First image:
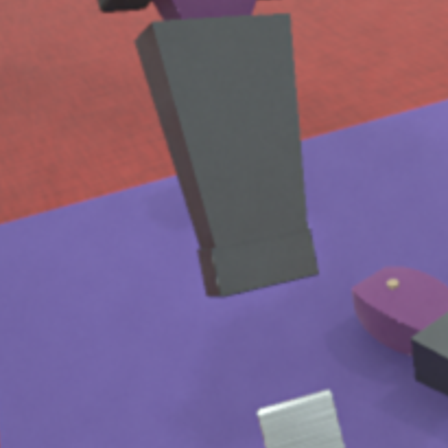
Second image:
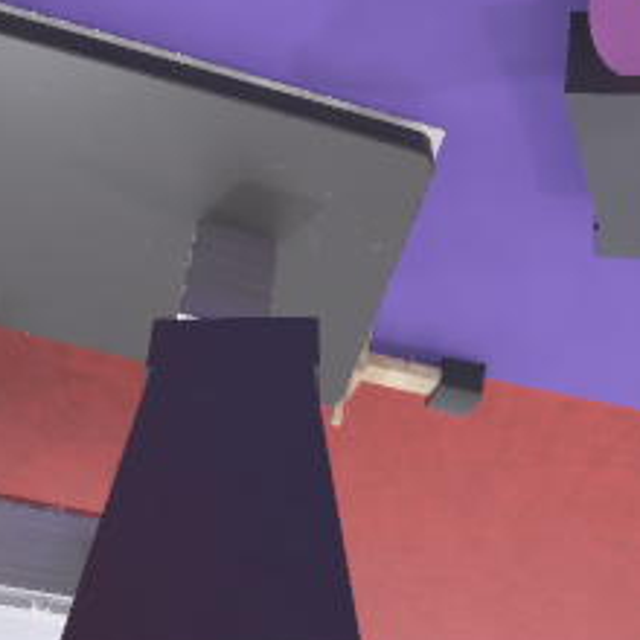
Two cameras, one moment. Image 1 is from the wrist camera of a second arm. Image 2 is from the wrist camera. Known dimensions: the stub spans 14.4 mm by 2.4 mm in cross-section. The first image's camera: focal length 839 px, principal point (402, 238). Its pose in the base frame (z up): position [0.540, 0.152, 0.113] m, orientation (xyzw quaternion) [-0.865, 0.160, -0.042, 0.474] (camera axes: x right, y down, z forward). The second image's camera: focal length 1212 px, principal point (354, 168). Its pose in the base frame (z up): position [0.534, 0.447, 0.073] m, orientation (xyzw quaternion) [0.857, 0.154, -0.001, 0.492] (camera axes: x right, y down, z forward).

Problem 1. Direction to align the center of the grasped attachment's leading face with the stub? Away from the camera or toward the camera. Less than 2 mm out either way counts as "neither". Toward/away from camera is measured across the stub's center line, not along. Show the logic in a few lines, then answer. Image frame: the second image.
The second image: leading end at (237, 345), stub at (221, 333)
The first image: leading end at (263, 285), stub at (293, 399)
Let g be the gap along the axis, d the offset away from the second image's camera, and s the offset to the right in the second image
s ≈ 2.5 mm
In the second image it looks 1.3 mm out along the axis: 0.6 g + 0.8 d - 0.01 s = 1.3
In the first image it looks 23.9 mm out along the axis: 0.98 g - 0.21 d + 0.04 s = 23.9
Solving: g = 21.2 mm, d = -14.3 mm
Answer: Away
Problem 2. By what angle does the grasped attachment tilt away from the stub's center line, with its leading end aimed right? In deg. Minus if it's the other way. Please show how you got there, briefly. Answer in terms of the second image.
Leading end at (237, 345)
30 mm back along its center line: (225, 515)
If it were straight, that would be at (215, 509)
The difference has a component of 11.1 px right
At about 8.94 px/mm, that's 11.1 / 8.94 = 1.2 mm
Its tail end leans asin(1.2 / 30) = 2° that way, so its leading end points left
Answer: -2
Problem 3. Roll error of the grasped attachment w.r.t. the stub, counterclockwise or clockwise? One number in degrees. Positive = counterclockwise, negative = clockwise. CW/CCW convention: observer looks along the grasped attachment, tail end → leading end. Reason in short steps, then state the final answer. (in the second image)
Across its leading end, its midline runs from (155, 346) to (319, 344)
Matched to the stub, that would run from (157, 327) to (315, 363)
So it's rolled about 17° counterclockwise
Answer: 17
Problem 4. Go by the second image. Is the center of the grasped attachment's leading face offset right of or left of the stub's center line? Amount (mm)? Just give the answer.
2.5 mm right
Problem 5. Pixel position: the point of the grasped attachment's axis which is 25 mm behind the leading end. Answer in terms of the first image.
(239, 165)
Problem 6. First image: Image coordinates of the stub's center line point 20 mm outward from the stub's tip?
(268, 297)
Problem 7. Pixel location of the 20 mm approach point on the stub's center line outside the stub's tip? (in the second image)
(208, 419)
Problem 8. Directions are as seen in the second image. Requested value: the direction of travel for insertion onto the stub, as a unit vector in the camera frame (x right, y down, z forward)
[0.00, -0.48, 0.87]
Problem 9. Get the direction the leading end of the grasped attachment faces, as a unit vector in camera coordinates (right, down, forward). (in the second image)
[-0.04, -0.51, 0.86]
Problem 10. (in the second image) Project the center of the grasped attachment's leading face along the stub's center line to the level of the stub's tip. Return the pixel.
(249, 258)
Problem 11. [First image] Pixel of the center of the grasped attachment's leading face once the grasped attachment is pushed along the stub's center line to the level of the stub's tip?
(288, 385)
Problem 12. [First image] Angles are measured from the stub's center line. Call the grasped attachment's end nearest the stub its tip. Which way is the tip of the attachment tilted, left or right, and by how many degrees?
Left, 3 degrees
